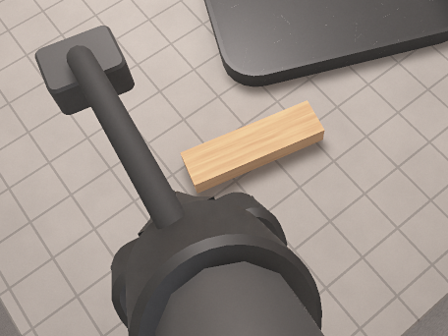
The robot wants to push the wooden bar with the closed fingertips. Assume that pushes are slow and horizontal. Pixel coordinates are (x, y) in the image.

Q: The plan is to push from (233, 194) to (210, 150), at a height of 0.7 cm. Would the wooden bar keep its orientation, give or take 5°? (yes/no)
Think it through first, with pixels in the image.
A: In the image, it goes mostly up.
The center of mass is at (253, 146).
The push's line passes left of the center of mass.
Pushing up, left of the center of mass, turns it clockwise.
Answer: no
